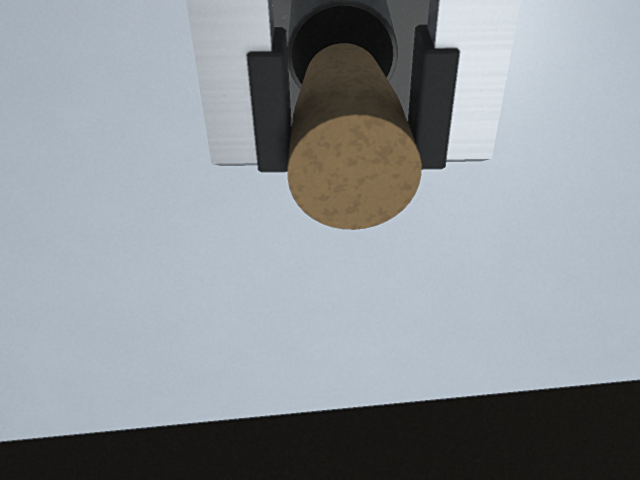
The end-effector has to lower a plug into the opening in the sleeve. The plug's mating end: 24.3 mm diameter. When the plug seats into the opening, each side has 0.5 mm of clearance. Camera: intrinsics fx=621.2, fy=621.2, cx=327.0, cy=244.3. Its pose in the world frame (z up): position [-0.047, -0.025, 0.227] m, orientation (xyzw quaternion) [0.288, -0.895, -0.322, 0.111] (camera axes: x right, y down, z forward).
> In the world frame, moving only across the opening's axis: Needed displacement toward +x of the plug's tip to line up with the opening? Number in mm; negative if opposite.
2.5
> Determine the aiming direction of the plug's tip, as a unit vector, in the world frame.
[0.00, 0.03, -1.00]
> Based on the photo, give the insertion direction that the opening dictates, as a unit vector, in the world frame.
[0.00, 0.00, -1.00]
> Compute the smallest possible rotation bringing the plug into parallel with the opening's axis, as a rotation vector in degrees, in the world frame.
[-2, 0, 0]
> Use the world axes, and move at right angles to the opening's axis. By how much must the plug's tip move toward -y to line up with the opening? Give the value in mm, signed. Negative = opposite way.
3.4
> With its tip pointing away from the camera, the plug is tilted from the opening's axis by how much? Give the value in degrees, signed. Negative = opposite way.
1
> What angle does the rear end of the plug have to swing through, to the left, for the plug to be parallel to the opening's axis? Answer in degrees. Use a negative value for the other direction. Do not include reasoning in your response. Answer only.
1
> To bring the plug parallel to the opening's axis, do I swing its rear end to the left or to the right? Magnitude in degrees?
Left, 1°
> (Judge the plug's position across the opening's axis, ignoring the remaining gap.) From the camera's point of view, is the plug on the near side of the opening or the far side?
The far side.
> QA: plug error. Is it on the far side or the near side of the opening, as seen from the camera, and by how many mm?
Far side, 4.2 mm
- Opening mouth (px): [342, 57]
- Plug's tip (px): [342, 80]
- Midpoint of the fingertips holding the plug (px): [350, 154]
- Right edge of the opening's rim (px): [393, 52]
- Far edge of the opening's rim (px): [345, 103]
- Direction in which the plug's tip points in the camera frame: [-0.03, -0.62, 0.78]
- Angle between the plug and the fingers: 89°
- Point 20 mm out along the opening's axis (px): [345, 93]
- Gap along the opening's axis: 3.9 mm
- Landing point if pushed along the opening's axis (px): [342, 73]
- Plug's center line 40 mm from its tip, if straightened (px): [349, 168]
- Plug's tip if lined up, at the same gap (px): [343, 63]
